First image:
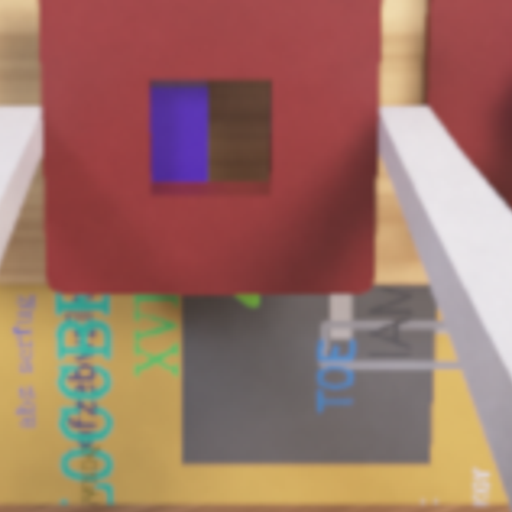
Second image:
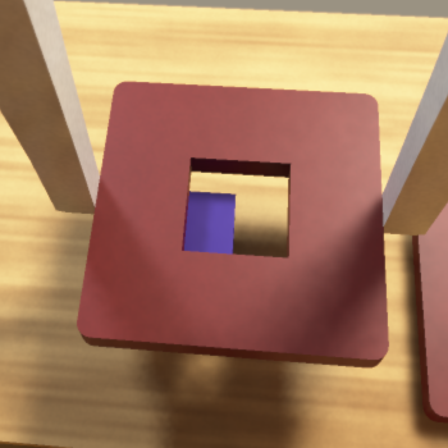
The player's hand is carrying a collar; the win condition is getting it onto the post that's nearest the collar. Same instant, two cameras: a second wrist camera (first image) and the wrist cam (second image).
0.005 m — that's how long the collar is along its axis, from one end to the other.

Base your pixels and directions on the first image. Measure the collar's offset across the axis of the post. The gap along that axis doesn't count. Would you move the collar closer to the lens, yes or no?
No
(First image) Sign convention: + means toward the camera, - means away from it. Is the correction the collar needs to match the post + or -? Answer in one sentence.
The correction is -.
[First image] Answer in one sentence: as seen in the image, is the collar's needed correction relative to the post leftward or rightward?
Its needed correction is leftward.
